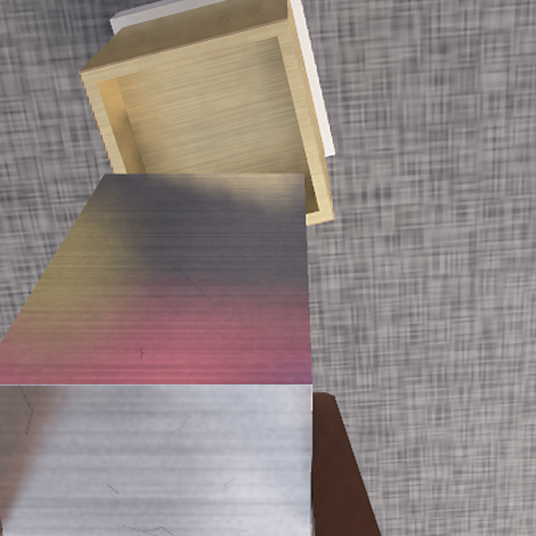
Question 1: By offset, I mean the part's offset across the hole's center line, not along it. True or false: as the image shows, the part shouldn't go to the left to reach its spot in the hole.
False
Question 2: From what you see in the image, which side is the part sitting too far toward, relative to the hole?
The right
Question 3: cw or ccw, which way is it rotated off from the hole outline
cw
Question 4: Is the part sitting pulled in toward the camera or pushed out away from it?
Pushed out away from the camera, 7.6 mm.
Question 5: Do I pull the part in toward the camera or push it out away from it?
Pull it in toward the camera, 7.6 mm.
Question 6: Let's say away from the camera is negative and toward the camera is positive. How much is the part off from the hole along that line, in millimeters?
-7.6 mm
